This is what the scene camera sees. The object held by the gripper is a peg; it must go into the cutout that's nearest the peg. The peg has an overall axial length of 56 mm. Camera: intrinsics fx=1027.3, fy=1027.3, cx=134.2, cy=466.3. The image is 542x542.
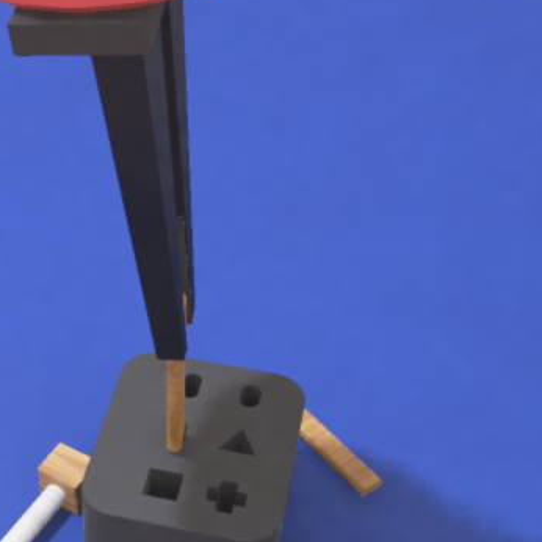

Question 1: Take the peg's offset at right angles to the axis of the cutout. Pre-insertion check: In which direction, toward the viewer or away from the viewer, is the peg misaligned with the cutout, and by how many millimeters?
Toward the viewer, 4.4 mm
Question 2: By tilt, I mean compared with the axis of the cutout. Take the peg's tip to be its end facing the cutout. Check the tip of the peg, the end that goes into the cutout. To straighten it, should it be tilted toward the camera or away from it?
Toward the camera
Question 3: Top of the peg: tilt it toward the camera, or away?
Away
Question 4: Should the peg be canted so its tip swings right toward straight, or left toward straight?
Left
